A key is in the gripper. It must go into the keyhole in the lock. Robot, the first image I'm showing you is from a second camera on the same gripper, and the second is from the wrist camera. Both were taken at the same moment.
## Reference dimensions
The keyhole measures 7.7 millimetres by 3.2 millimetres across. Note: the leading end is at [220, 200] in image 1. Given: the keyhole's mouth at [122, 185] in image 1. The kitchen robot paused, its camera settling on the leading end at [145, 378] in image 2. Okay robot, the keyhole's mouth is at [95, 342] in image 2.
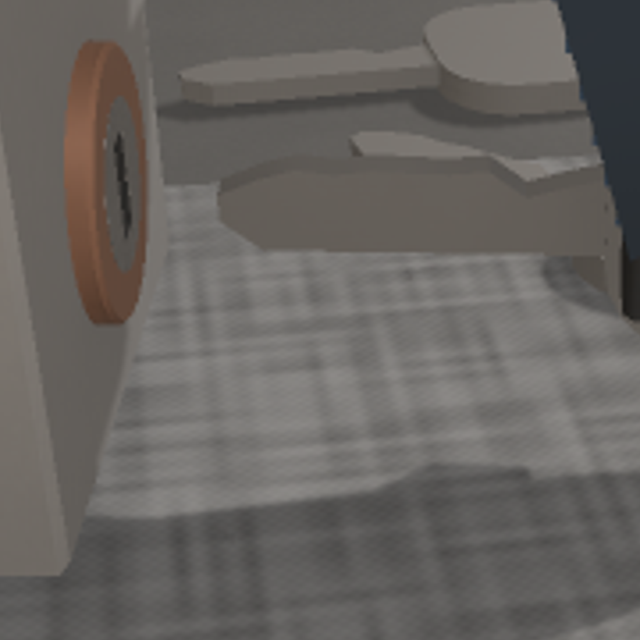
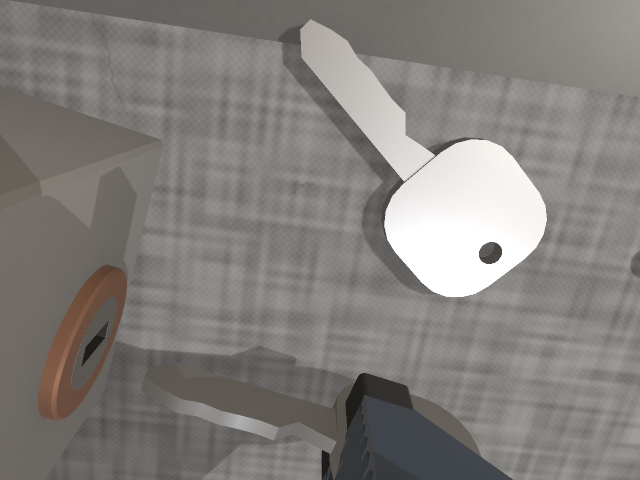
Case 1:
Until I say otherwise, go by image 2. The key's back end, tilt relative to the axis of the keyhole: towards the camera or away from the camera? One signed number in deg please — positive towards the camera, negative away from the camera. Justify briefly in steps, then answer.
If it were straight, the key would be seen about 83° from end-on
It's seen about 83° from end-on
Its back end leans 83 - 83 = 0°
=> 0
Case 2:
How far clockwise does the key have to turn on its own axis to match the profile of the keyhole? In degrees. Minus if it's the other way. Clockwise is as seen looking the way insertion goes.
4
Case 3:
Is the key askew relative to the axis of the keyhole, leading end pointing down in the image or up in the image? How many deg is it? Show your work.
Leading end at [145, 378]
20 mm back along its center line: [282, 417]
If it were straight, that would be at [282, 415]
The difference has a component of 2.3 px down in the image
At about 7.44 px/mm, that's 2.3 / 7.44 = 0.3 mm
Its back end leans asin(0.3 / 20) = 1° that way, so its leading end points up in the image
=> Up, 1°
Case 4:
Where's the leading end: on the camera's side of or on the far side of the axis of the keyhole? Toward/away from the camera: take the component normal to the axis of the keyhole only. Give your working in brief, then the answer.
Image 2: leading end at [145, 378], keyhole at [95, 342]
Image 1: leading end at [220, 200], keyhole at [122, 185]
Let g be the gap along the axis, d the offset away from image 2's camera, and s the offset downward in image 2
s ≈ 2.9 mm
In image 2 it looks 7.8 mm out along the axis: 0.97 g + 0.23 d = 7.8
In image 1 it looks 1.0 mm across the axis (down is positive): 0.98 d - 0.19 s = 1.0
Solving: g = 7.7 mm, d = 1.6 mm
=> Far side
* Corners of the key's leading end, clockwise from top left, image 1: [221, 178], [223, 203], [219, 221], [216, 196]
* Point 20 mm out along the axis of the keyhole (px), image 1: [393, 187]
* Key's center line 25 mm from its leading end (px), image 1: [566, 205]
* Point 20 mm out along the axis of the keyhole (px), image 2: [238, 381]
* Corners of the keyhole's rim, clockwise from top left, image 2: [109, 318], [105, 337], [80, 367], [85, 347]
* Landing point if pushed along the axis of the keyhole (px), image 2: [89, 363]
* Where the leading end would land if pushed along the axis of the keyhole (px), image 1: [114, 199]
